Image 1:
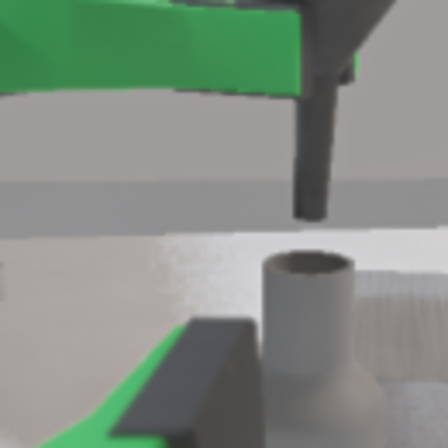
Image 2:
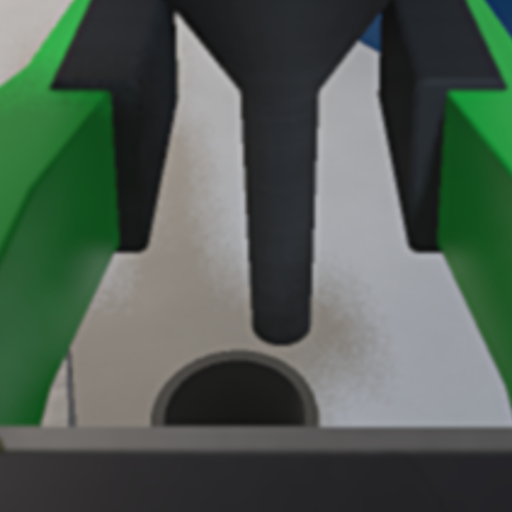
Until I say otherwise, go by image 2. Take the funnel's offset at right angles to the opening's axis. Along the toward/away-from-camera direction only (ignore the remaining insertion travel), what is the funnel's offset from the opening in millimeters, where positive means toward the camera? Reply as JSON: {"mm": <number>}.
{"mm": -2}

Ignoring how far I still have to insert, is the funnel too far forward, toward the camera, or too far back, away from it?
It's too far back.

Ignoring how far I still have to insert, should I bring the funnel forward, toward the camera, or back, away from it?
I should bring it forward.

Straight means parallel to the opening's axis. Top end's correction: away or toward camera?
toward

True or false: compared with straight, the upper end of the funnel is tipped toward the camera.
False

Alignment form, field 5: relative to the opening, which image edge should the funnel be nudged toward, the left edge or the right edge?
Left edge
